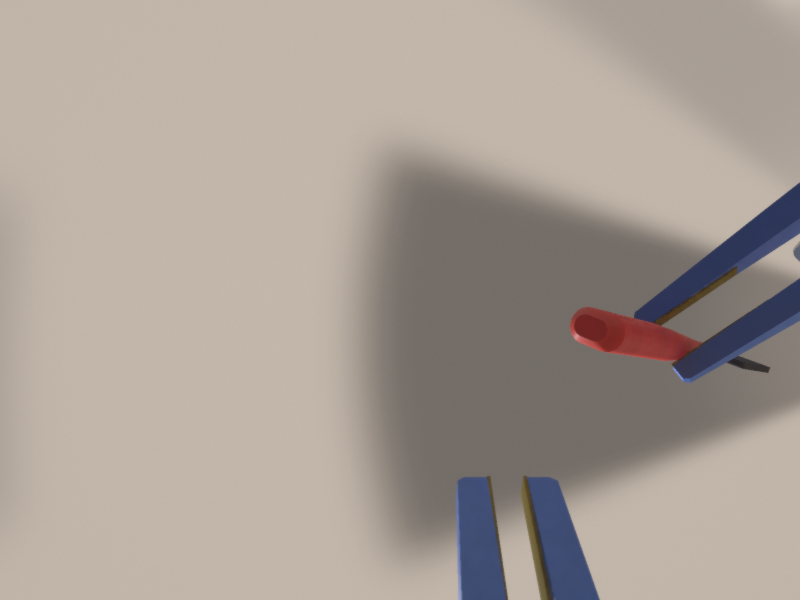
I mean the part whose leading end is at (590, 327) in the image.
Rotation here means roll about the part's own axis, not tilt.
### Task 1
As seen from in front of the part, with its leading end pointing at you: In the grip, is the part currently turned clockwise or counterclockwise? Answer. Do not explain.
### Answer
Counterclockwise
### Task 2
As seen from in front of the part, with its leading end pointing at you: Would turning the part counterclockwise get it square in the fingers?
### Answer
No
